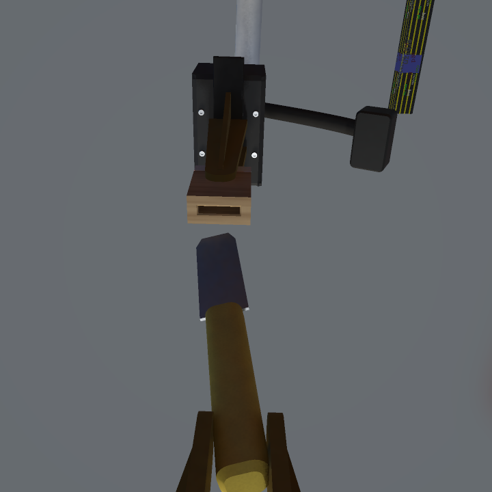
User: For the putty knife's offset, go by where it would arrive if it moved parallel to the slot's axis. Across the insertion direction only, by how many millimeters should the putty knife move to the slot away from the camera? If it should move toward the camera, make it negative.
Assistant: -1.5 mm
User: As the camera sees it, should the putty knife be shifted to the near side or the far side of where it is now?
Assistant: the near side
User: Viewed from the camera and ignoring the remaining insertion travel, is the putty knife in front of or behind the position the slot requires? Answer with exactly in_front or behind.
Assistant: behind
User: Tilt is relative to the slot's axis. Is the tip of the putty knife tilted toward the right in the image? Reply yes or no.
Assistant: no
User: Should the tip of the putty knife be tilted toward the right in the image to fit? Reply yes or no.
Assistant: yes
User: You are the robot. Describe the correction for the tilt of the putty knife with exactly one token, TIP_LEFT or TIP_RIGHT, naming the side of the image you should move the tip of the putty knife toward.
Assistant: TIP_RIGHT
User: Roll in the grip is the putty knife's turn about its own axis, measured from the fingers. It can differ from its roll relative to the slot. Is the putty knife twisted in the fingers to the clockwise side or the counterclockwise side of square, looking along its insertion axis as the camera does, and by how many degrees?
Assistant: the counterclockwise side, 13 degrees
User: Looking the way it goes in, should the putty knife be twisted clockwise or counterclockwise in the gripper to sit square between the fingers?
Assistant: It should be twisted clockwise in the gripper.
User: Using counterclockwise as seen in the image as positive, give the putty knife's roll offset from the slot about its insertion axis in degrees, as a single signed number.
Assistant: 13
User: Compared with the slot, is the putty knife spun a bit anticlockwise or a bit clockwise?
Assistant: anticlockwise
